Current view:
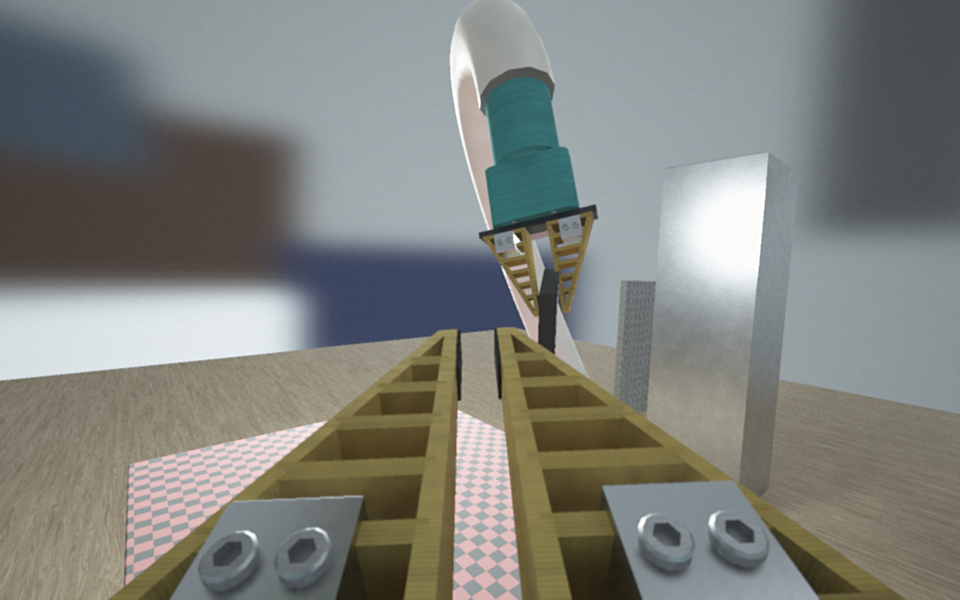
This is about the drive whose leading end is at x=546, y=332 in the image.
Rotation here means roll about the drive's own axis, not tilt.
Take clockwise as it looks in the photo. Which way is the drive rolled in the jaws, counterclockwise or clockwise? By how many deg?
14 degrees clockwise

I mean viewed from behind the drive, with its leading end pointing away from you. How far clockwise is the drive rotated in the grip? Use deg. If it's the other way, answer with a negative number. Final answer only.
-14

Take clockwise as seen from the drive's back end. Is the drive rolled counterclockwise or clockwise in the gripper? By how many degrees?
14 degrees counterclockwise
